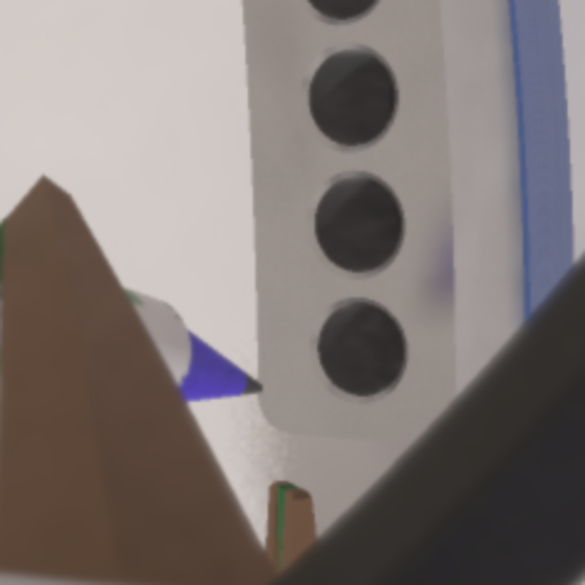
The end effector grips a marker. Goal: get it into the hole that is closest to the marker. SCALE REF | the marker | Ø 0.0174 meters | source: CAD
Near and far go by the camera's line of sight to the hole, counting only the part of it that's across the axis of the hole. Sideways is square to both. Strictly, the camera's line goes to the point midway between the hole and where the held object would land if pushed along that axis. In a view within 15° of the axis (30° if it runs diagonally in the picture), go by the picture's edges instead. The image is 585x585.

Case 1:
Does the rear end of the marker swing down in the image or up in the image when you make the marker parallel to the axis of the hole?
Down
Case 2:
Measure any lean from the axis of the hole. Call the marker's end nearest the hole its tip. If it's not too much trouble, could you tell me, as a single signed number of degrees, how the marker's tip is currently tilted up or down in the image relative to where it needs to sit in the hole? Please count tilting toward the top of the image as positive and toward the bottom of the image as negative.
-16°
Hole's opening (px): [357, 350]
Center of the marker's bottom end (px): [258, 388]
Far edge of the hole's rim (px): [318, 368]
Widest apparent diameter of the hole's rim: 95 px
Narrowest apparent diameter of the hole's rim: 86 px
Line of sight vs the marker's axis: 27°
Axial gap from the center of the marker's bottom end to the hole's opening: 40.0 mm
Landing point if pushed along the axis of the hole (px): [355, 346]
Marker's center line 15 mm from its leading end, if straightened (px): [212, 406]
